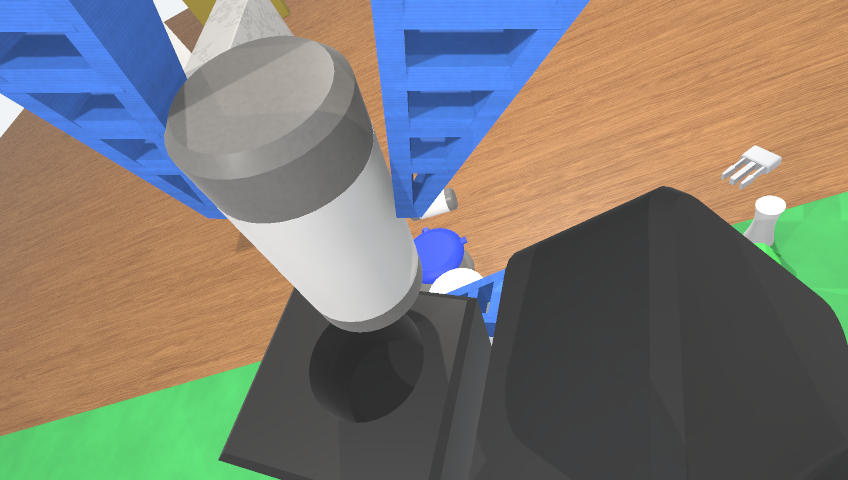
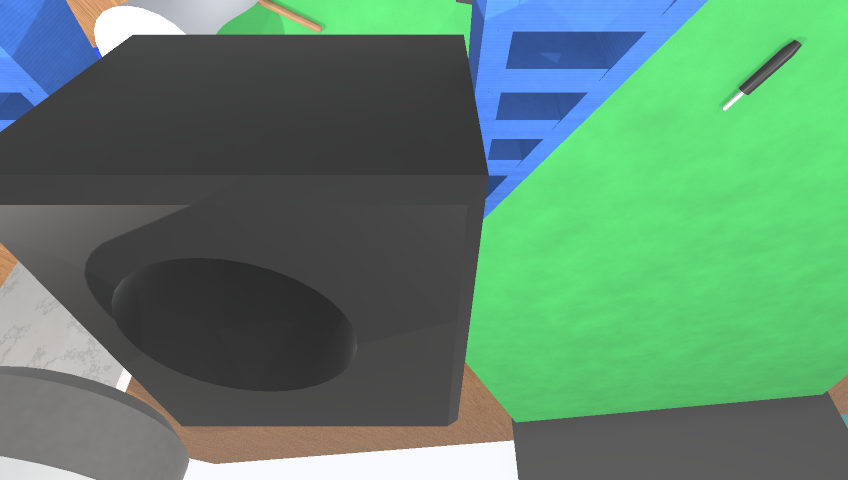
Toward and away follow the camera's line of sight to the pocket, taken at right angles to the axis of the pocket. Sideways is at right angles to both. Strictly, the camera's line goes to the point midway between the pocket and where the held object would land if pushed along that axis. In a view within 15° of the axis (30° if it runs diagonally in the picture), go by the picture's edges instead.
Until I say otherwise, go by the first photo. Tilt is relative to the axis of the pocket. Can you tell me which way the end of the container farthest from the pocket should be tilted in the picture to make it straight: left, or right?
Left
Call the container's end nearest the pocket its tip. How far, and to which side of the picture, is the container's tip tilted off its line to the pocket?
4° to the left
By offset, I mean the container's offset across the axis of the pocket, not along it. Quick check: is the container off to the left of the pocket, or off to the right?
It's off to the right.
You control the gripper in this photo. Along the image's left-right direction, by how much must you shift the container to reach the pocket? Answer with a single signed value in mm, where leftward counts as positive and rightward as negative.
+4.3 mm
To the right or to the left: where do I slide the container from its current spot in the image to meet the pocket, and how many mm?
To the left, 4.3 mm
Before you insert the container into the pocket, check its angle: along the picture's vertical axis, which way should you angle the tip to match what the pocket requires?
Down
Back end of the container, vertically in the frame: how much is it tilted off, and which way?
2°, down
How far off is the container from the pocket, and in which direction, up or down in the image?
14.4 mm up
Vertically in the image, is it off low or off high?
High
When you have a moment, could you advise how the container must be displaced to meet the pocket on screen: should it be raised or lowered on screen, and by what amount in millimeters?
Lowered, 14.4 mm
